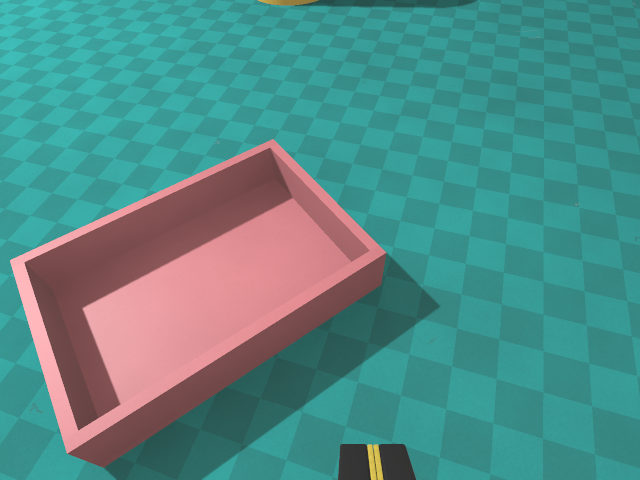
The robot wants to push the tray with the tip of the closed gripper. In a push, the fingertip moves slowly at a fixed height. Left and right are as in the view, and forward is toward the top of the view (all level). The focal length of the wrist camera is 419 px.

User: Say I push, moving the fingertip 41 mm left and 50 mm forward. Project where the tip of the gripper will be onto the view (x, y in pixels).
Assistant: (240, 311)

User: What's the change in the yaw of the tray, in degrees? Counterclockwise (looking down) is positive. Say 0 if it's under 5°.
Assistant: 0

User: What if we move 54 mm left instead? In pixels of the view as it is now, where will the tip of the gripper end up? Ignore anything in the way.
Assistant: (173, 478)
